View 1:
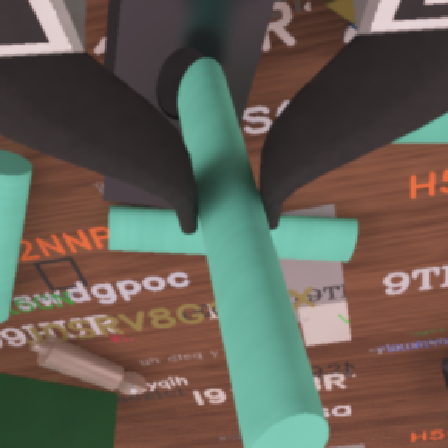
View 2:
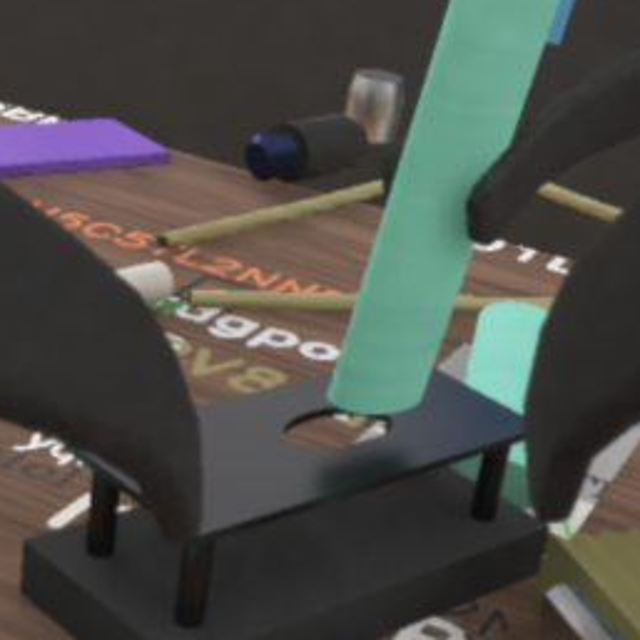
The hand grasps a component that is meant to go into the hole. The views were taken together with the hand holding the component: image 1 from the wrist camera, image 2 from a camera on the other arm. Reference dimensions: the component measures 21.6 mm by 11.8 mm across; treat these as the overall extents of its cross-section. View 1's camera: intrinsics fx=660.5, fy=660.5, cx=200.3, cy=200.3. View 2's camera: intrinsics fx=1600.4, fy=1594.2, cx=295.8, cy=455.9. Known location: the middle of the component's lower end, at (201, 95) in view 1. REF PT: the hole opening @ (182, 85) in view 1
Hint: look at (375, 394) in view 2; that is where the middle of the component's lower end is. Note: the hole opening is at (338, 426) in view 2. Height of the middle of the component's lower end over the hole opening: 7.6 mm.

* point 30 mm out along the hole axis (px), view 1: (181, 163)
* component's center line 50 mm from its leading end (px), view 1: (236, 241)
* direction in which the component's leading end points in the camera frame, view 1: [-0.14, -0.69, 0.71]
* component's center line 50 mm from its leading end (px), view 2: (463, 129)
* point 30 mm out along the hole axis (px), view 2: (365, 269)
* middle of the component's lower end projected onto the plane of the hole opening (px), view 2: (368, 432)
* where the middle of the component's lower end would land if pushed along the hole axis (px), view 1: (201, 77)
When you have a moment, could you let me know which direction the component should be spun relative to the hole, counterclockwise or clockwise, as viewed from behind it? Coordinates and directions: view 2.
Clockwise
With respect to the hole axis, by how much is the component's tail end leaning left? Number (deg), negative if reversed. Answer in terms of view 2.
-7
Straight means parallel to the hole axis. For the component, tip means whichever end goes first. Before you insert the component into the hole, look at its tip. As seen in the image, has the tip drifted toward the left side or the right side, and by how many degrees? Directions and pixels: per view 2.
The left side, 7 degrees
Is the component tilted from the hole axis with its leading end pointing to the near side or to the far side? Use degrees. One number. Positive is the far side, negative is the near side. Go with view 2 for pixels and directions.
2
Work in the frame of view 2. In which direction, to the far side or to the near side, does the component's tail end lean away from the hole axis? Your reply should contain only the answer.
near side
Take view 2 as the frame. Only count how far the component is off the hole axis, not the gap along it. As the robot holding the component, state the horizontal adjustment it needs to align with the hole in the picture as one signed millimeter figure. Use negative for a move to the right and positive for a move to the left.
+5.4 mm
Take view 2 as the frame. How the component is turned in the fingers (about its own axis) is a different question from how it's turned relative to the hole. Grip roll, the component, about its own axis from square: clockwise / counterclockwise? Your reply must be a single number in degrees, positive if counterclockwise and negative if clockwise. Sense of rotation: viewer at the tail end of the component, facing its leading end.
-12
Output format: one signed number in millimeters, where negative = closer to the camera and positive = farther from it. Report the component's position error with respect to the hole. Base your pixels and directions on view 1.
-2.5
